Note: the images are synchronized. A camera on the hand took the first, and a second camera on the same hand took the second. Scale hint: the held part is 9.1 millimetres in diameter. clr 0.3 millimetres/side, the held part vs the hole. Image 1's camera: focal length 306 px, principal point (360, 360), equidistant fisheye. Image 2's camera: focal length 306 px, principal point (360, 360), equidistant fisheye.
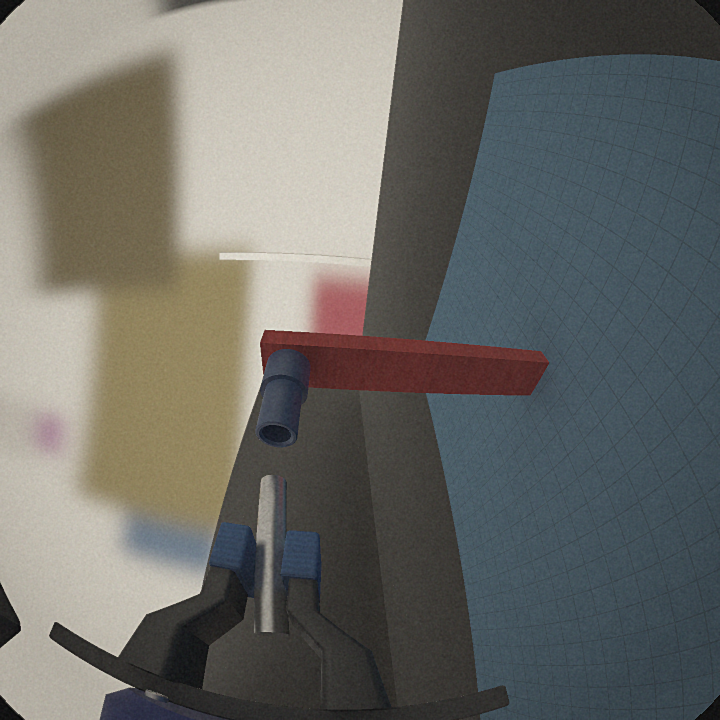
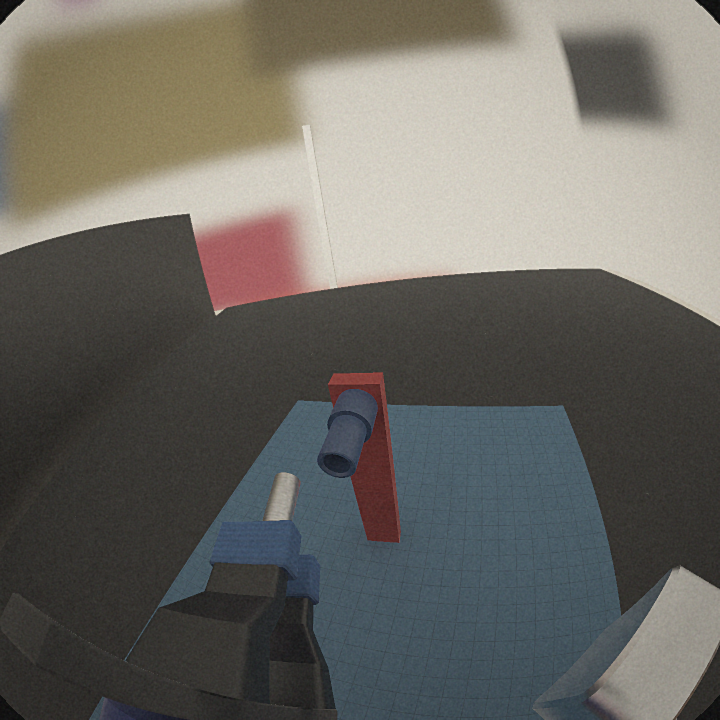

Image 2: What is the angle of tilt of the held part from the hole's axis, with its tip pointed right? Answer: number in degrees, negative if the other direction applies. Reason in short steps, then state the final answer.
Tip at (287, 480)
10 mm back along its center line: (281, 504)
If it were straight, that would be at (276, 503)
The difference has a component of 5.2 px right
At about 3.12 px/mm, that's 5.2 / 3.12 = 1.7 mm
Its rear end leans asin(1.7 / 10) = 10° that way, so its tip points left
Final answer: -10
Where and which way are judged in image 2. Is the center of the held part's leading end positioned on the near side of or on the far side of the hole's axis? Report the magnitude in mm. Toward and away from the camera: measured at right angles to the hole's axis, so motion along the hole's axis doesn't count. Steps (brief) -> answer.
Image 2: tip at (287, 480), hole at (336, 465)
Image 1: tip at (273, 482), hole at (276, 435)
Let g be the gap along the axis, d the offset away from image 2's camera, and s the offset to the right in image 2
s ≈ -13.4 mm
In image 2 it looks 10.8 mm out along the axis: 0.78 g + 0.63 d + 0.05 s = 10.8
In image 1 it looks 1.6 mm across the axis (right is positive): 0.95 d + 0.31 s = 1.6
Solving: g = 9.8 mm, d = 6.1 mm
Final answer: 6.1 mm to the far side
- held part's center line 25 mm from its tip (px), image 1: (271, 547)
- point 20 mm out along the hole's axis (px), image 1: (268, 490)
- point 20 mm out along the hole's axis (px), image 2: (319, 512)
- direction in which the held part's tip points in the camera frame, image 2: [0.05, -0.53, 0.84]
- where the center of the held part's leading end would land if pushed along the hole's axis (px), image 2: (297, 460)
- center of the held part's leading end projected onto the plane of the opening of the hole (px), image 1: (277, 459)
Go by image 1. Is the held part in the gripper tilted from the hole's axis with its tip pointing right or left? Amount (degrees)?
3° left
